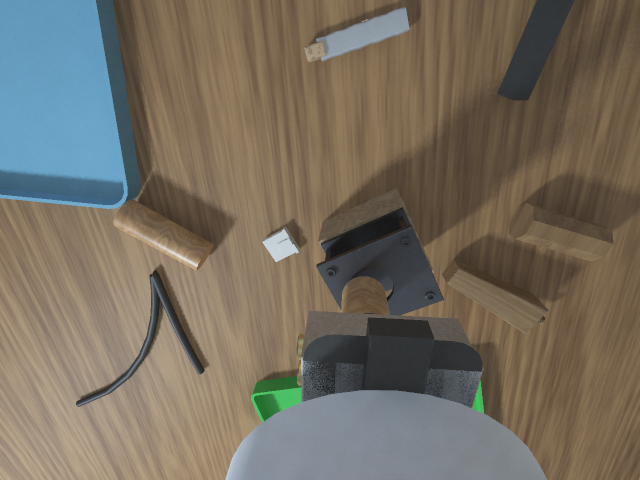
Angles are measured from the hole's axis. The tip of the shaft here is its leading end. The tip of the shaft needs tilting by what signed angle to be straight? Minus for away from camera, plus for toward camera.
+6°
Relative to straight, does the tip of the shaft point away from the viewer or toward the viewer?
away
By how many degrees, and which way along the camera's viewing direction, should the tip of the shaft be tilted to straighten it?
6° toward the camera
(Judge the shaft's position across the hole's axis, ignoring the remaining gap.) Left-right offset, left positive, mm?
4.4 mm
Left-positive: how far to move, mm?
-4.4 mm
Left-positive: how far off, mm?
4.4 mm
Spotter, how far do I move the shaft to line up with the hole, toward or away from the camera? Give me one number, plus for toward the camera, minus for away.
+1.8 mm
